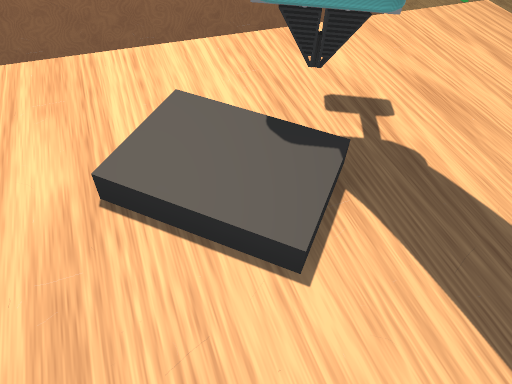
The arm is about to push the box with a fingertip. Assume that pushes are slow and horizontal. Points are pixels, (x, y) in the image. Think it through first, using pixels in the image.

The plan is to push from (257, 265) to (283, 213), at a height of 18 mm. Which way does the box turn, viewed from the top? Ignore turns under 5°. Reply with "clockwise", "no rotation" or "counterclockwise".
Center of mass: (229, 168)
Looking along the push, its line passes 64 mm right of the center of mass.
Pushing on the right turns it counterclockwise.
Answer: counterclockwise
